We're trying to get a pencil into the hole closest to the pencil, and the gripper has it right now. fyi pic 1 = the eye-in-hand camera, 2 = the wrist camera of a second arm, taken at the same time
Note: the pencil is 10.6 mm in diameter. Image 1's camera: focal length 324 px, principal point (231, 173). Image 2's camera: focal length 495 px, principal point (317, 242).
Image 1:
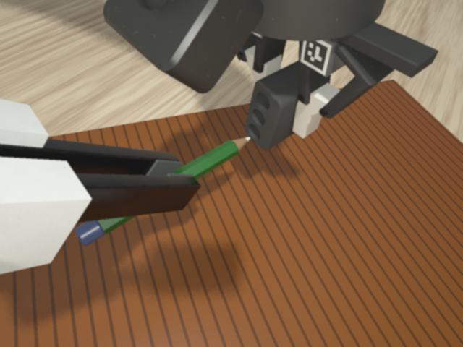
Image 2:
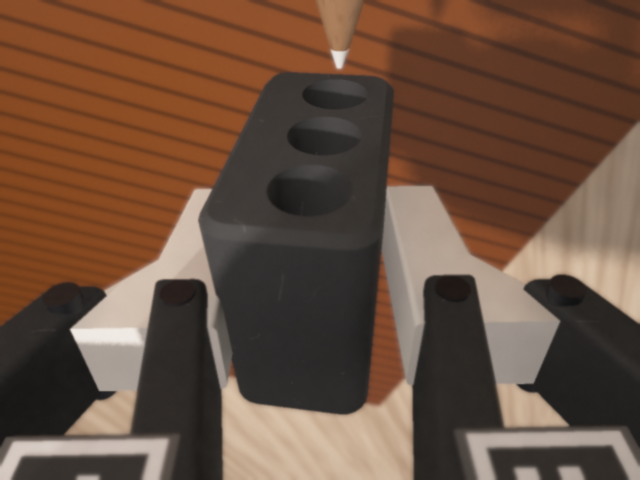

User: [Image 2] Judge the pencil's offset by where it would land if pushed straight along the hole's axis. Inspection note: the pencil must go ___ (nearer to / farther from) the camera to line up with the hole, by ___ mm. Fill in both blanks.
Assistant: Nearer to, 4 mm

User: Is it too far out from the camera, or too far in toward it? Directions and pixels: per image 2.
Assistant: Too far out from the camera, 4 mm.

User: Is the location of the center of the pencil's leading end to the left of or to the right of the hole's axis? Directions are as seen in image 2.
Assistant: right

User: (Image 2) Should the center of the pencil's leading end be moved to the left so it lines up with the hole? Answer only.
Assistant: yes

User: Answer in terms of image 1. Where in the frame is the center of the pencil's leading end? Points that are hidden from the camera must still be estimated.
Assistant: (249, 137)

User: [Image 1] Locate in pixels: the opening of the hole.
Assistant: (254, 131)

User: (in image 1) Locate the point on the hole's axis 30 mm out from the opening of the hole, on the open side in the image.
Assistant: (216, 153)

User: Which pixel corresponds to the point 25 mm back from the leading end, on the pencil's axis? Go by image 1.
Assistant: (219, 155)

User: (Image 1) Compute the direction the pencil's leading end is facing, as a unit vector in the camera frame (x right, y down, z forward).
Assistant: [0.77, -0.48, 0.42]

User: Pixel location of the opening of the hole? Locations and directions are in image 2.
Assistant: (335, 93)

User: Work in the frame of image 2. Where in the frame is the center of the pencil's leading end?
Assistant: (339, 67)

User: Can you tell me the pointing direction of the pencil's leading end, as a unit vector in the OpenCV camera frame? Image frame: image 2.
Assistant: [0.02, 0.73, 0.68]

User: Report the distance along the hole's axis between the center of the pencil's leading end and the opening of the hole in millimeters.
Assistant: 3 mm

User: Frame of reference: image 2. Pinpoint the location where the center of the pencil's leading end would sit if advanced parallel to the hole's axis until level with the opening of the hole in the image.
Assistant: (339, 82)

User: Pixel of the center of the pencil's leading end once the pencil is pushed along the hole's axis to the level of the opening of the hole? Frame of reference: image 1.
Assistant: (252, 136)
